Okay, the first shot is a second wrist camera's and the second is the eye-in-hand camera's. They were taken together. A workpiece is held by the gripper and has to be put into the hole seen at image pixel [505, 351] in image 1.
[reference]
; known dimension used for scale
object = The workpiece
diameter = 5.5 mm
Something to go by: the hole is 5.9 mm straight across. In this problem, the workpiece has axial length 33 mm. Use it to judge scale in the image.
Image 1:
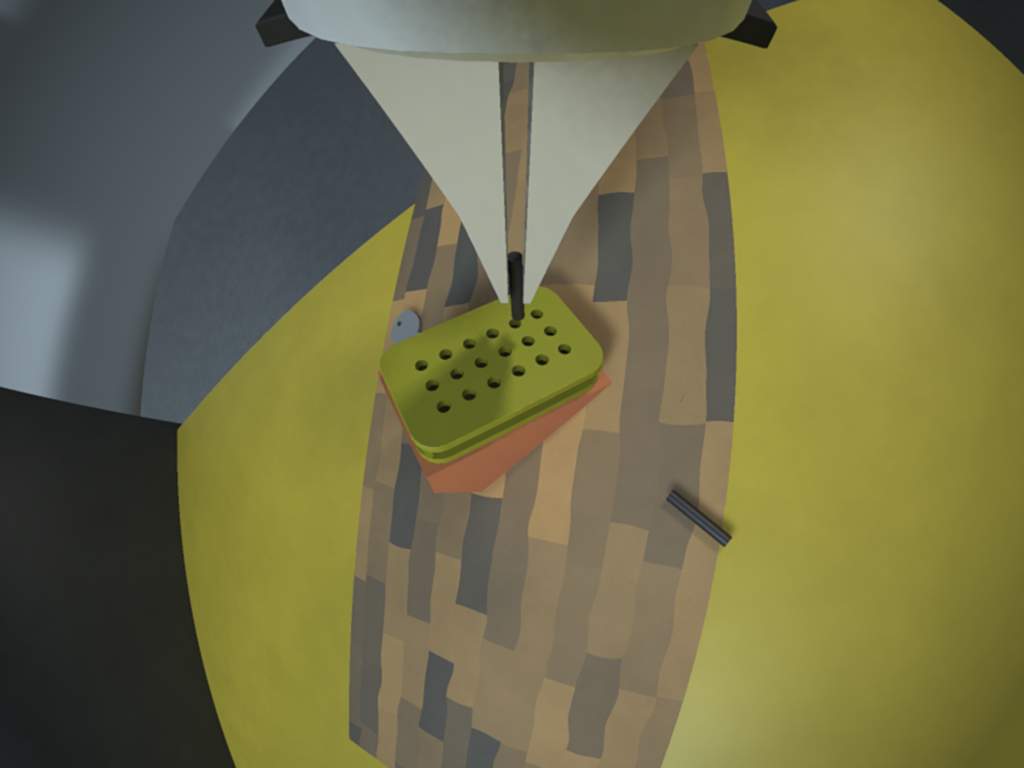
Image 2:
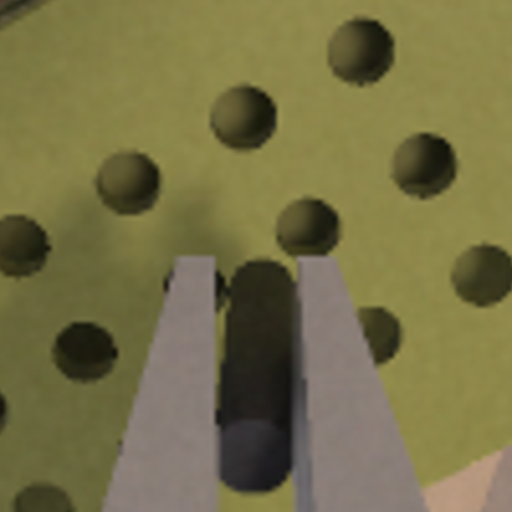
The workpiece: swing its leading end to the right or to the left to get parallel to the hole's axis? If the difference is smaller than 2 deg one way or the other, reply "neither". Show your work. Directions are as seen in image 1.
Leading end at (518, 315)
30 mm back along its center line: (515, 262)
If it were straight, that would be at (518, 261)
The difference has a component of 3.8 px to the left
At about 2.78 px/mm, that's 3.8 / 2.78 = 1.4 mm
Its rear end leans asin(1.4 / 30) = 3° that way, so its leading end points to the right
Final answer: Left
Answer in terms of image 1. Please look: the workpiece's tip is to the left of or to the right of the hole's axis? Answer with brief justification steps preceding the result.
Leading end at (518, 315), hole at (505, 351)
Gap along the axis ≈ 17.2 mm
Pushed straight in, it lands at (517, 341)
Its miss has a component of 12.8 px to the right
Scale that way ≈ 2.27 px/mm
Offset = 12.8 / 2.27 = 5.6 mm
Final answer: Right
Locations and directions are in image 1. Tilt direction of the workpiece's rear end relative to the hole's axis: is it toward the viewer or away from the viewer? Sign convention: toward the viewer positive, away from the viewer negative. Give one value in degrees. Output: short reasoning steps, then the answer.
If it were straight, the workpiece would be seen about 41° from end-on
It's seen about 40° from end-on
Its rear end leans 41 - 40 = 1° toward the viewer, so its leading end points away from the viewer
Final answer: 1
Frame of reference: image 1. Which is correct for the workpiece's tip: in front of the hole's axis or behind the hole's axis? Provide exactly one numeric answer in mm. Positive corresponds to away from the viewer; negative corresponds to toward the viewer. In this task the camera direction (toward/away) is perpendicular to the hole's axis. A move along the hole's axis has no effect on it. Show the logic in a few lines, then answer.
Image 1: leading end at (518, 315), hole at (505, 351)
Image 2: leading end at (262, 290), hole at (195, 291)
Let g be the gap along the axis, d the offset away from image 1's camera, and s the offset to the right in image 1
s ≈ 5.6 mm
In image 1 it looks 14.6 mm out along the axis: 0.59 g + 0.81 d - 0.02 s = 14.6
In image 2 it looks -0.2 mm out along the axis: 0.31 g - 0.95 d - 0.03 s = -0.2
Solving: g = 17.2 mm, d = 5.6 mm
Final answer: 5.6
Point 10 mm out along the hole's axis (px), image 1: (504, 337)
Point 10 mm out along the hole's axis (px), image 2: (194, 328)
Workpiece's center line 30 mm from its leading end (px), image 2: (254, 438)
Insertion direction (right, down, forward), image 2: [0.00, -0.37, 0.93]
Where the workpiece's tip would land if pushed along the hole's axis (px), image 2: (257, 230)
